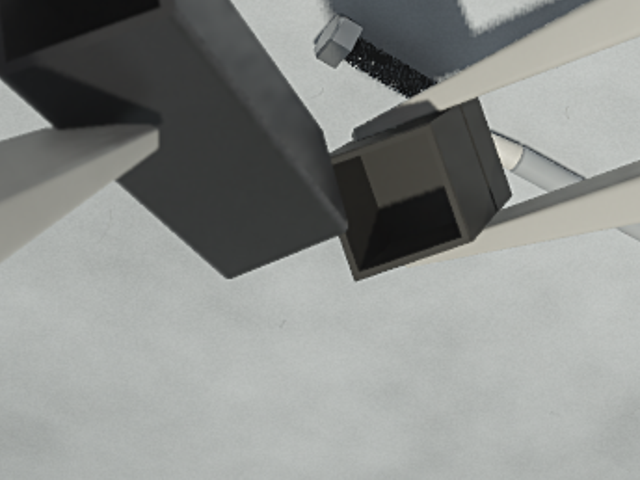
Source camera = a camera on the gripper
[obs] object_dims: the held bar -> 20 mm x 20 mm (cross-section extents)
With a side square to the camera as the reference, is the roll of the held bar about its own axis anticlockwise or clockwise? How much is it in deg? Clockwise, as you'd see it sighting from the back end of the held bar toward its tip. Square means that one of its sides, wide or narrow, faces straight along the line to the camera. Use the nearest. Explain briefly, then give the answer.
Across its tip, its midline runs from (211,224) to (335,176)
Square to the camera, that would run from (221,244) to (325,157)
So it's rolled about 23° clockwise
So: 23° clockwise

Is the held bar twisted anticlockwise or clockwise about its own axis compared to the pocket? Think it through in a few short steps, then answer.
Across its tip, its midline runs from (211,224) to (335,176)
Matched to the pocket, that would run from (210,219) to (336,181)
So it's rolled about 5° anticlockwise
So: anticlockwise

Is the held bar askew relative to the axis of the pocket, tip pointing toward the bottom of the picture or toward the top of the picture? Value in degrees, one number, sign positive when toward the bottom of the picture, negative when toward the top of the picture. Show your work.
Tip at (274,200)
50 mm back along its center line: (143,52)
If it were straight, that would be at (109,300)
The difference has a component of 231.4 px toward the top of the picture
At about 8.12 px/mm, that's 231.4 / 8.12 = 28.5 mm
Its back end leans asin(28.5 / 50) = 35° that way, so its tip points toward the bottom of the picture
So: 35

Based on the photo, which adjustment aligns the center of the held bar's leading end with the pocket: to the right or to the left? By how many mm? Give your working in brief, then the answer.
Tip at (274,200), pocket at (392,202)
Gap along the axis ≈ 33.1 mm
Pushed straight in, it lands at (344,157)
Its miss has a component of 47.9 px to the left
Scale that way ≈ 5.32 px/mm
Offset = 47.9 / 5.32 = 9.0 mm
So: 9.0 mm right

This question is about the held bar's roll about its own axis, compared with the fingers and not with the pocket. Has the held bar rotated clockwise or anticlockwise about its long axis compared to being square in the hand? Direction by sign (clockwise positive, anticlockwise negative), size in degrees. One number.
-24

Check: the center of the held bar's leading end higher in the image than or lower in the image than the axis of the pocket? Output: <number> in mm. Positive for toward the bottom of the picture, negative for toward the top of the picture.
-8.3

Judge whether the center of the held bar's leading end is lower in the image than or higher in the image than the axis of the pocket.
higher
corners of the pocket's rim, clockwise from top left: (322,168), (425,132), (462,237), (358,272)
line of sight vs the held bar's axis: 30°
